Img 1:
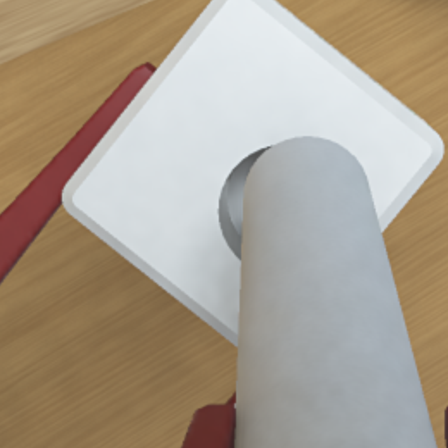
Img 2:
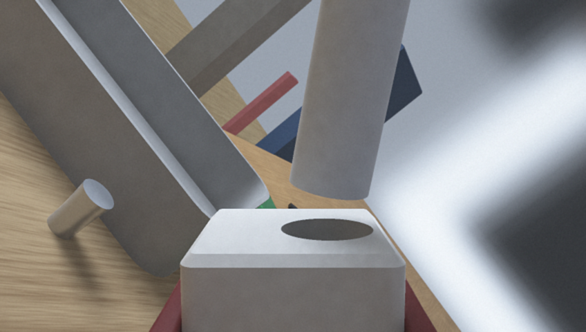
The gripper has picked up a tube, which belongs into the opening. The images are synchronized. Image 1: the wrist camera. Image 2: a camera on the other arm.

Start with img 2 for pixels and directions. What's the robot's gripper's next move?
Tilt the tube's rear end 10° to the left and 6° away from the viewer, pivoting on its tip. Shift the tube 5 mm toward the viewer. Then push it straight in.
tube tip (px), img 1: (306, 197)
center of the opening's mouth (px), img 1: (285, 211)
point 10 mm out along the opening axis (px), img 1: (282, 219)
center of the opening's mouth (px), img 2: (326, 228)
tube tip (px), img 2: (328, 186)
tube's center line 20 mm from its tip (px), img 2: (344, 106)
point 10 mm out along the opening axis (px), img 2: (327, 187)
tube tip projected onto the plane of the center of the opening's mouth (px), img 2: (328, 223)
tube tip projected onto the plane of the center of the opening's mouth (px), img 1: (308, 190)

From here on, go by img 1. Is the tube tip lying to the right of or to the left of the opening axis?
right

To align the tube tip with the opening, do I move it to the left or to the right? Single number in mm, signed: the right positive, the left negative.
-4
